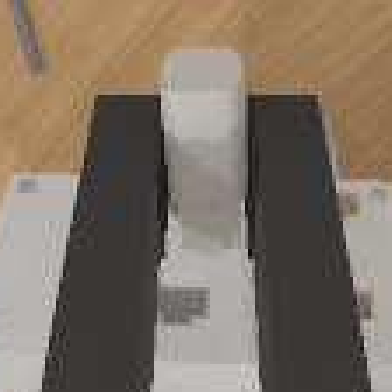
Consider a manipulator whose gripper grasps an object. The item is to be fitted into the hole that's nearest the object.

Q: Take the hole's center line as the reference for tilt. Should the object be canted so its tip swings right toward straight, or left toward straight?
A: Left

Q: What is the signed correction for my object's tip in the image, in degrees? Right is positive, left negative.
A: -2°

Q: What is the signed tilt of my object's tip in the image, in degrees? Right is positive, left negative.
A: 2°

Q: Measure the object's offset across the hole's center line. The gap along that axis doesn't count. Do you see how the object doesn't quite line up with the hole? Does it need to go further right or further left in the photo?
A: It needs to go further left.

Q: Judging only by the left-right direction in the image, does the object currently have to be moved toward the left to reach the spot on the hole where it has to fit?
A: Yes
